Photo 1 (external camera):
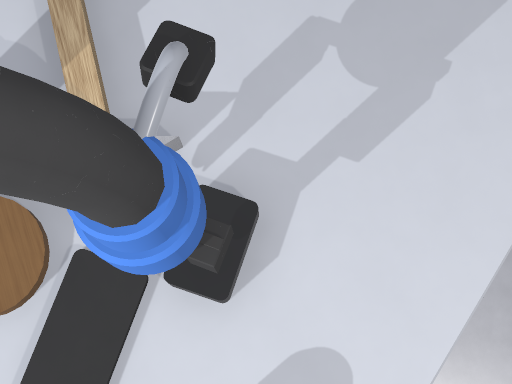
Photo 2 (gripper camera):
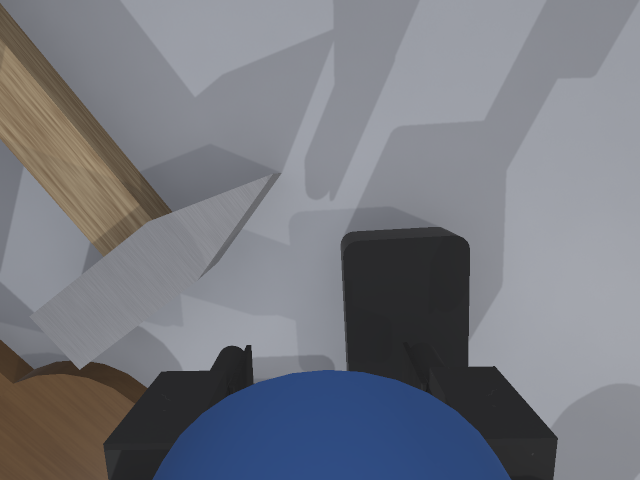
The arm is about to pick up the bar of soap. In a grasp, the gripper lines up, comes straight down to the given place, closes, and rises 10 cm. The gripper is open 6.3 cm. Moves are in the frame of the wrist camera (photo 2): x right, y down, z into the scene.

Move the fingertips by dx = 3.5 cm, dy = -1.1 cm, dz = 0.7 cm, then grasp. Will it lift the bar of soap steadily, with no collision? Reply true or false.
false

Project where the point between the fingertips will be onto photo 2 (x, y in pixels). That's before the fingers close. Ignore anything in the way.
(406, 337)
